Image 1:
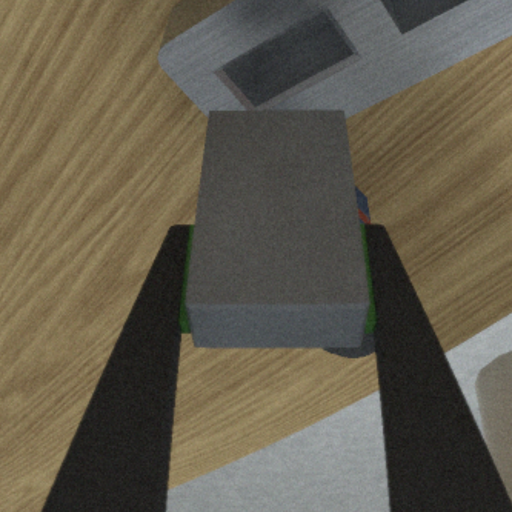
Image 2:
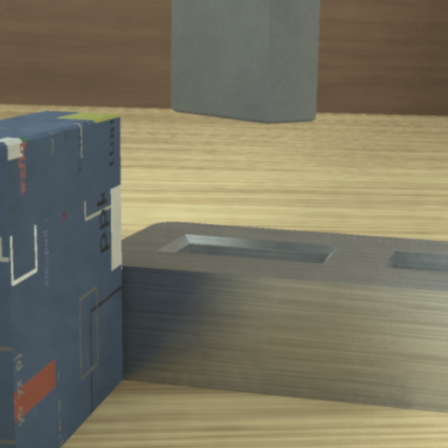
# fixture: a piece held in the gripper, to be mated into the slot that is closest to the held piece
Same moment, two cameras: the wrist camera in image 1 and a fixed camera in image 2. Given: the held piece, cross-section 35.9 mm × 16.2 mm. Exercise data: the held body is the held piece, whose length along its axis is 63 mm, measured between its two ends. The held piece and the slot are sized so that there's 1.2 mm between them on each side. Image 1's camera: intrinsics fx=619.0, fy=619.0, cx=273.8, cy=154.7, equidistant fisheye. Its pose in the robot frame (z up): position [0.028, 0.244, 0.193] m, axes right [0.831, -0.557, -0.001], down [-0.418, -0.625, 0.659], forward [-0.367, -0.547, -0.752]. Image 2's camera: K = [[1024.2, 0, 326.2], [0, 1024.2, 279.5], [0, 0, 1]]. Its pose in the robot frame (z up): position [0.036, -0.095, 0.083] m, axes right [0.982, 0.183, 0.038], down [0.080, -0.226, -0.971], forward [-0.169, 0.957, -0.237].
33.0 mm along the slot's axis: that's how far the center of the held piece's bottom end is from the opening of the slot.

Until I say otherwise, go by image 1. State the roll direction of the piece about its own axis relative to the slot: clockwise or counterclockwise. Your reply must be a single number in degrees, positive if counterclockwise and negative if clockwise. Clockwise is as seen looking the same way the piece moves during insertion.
-33
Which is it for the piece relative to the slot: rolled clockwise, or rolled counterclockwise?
Clockwise
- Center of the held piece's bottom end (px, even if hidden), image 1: (276, 132)
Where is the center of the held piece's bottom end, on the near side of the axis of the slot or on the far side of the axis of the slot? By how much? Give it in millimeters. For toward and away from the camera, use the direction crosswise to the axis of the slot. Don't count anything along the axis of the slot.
Far side, 1 mm
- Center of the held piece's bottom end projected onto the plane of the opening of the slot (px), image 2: (239, 246)
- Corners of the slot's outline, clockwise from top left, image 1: (221, 72), (324, 13), (354, 57), (254, 110)
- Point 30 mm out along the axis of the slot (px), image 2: (252, 129)
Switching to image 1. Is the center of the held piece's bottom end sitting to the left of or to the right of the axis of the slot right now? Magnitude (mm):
Left, 4 mm
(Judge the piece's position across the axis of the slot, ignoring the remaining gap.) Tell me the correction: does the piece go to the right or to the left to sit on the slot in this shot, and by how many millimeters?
To the right, 4 millimeters
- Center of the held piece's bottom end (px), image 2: (241, 116)
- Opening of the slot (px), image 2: (250, 248)
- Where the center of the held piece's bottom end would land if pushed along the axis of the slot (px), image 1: (276, 66)
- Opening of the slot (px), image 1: (287, 64)
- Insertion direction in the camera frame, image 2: [-0.04, 0.97, 0.24]
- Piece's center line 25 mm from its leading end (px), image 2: (243, 13)
